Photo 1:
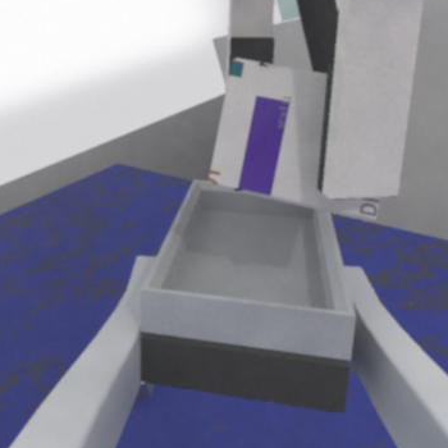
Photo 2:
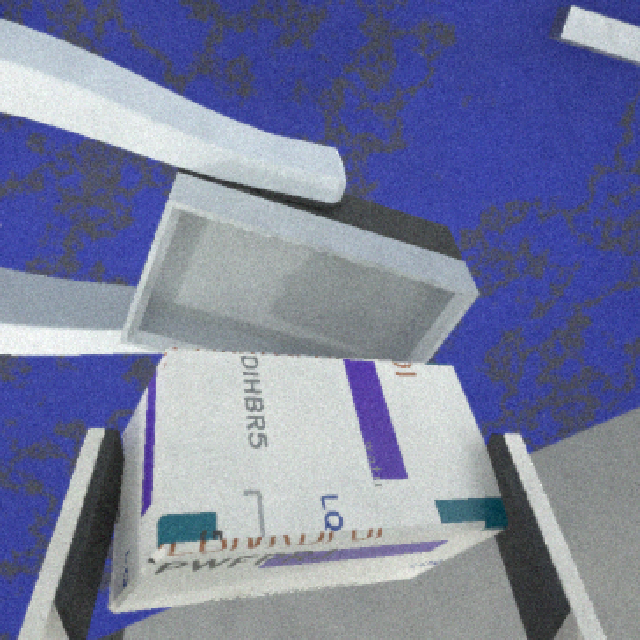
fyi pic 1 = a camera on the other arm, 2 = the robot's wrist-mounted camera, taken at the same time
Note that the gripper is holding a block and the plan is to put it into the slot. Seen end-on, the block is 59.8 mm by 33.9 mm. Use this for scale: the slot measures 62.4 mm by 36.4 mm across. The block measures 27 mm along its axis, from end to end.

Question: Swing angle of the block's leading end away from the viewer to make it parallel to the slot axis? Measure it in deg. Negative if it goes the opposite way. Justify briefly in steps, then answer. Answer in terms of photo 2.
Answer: If it were straight, the block would be seen about 56° from end-on
It's seen about 68° from end-on
Its back end leans 68 - 56 = 12° away from the viewer, so its leading end points toward the viewer
Answer: +12
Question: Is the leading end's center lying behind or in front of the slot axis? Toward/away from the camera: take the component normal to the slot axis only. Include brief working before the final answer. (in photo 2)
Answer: Photo 2: leading end at [288, 396], slot at [293, 319]
Photo 1: leading end at [284, 184], slot at [252, 229]
Let g be the gap along the axis, d the offset away from photo 2's camera, and s the offset to the right in photo 2
s ≈ -1.3 mm
In photo 2 it looks 14.7 mm out along the axis: 0.75 g + 0.66 d = 14.7
In photo 1 it looks 7.6 mm across the axis (right is positive): 0.93 d - 0.36 s = 7.6
Solving: g = 12.9 mm, d = 7.7 mm
Answer: Behind
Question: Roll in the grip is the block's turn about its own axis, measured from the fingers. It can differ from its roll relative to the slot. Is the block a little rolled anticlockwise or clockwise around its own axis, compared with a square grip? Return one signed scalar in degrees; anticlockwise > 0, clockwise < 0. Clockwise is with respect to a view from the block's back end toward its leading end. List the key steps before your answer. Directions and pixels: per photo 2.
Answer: Across its leading end, its midline runs from [146, 391] to [406, 399]
Square in the fingers, that would run from [144, 417] to [424, 376]
So it's rolled about 22° clockwise
Answer: -22
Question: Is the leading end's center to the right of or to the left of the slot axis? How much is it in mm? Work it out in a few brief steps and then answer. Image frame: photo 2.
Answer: Leading end at [288, 396], slot at [293, 319]
Gap along the axis ≈ 12.8 mm
Pushed straight in, it lands at [288, 343]
Its miss has a component of 5.6 px to the left
Scale that way ≈ 4.45 px/mm
Offset = 5.6 / 4.45 = 1.3 mm
Answer: Left, 1.3 mm
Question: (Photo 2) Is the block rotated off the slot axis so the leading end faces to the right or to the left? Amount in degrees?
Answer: Left, 8°
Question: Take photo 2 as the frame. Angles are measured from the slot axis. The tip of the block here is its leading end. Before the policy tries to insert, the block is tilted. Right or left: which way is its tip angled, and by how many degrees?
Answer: Left, 8 degrees
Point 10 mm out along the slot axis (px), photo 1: [254, 194]
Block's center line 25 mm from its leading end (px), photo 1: [304, 89]
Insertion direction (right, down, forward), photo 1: [-0.02, 0.97, 0.24]
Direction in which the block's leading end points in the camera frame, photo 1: [-0.19, 0.98, 0.05]
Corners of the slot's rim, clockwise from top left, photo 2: [180, 217], [458, 300], [383, 400], [135, 337]
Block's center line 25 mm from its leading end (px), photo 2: [313, 552]
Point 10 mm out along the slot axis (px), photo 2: [294, 358]
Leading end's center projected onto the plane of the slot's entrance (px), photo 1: [281, 229]
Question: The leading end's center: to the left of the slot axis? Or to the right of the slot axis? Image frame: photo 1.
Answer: Right
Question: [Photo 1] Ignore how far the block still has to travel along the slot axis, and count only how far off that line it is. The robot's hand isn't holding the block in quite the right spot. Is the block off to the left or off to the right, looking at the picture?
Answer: It's off to the right.
